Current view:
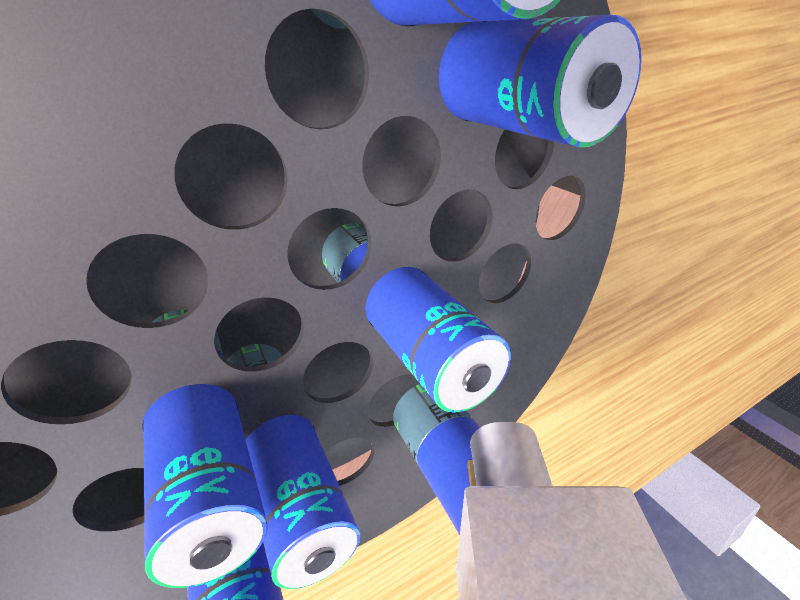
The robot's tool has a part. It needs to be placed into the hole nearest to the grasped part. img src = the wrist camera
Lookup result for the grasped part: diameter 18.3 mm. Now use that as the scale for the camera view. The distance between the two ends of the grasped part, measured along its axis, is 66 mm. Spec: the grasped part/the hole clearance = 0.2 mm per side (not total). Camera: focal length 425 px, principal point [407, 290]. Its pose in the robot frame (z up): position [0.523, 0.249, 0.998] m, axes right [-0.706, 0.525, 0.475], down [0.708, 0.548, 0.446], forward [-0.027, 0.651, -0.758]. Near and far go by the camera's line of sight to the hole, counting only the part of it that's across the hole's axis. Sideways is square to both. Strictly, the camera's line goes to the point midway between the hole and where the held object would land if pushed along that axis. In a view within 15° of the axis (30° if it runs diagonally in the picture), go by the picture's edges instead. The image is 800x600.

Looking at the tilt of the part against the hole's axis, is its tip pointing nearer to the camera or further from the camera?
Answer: Further
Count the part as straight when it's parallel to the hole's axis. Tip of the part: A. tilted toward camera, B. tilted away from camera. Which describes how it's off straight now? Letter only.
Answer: B
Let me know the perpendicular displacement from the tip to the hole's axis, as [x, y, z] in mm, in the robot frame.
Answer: [4.1, -3.0, 0.0]
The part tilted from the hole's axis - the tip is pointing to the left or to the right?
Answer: Right
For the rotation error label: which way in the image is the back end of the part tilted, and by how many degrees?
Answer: Left, 2°
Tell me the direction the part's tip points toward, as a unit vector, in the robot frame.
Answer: [-0.01, 0.10, -0.99]
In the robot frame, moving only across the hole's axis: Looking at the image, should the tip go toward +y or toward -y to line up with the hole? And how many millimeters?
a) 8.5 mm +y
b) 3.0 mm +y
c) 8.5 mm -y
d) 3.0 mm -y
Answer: d
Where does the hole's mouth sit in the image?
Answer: [397, 401]
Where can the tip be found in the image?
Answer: [422, 407]
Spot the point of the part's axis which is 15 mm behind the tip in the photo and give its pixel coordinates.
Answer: [448, 444]
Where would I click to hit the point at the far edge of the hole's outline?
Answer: [409, 416]
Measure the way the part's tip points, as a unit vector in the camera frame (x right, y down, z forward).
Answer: [-0.41, -0.40, 0.82]
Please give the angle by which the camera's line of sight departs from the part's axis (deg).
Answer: 48
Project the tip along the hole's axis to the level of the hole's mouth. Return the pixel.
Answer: [412, 395]
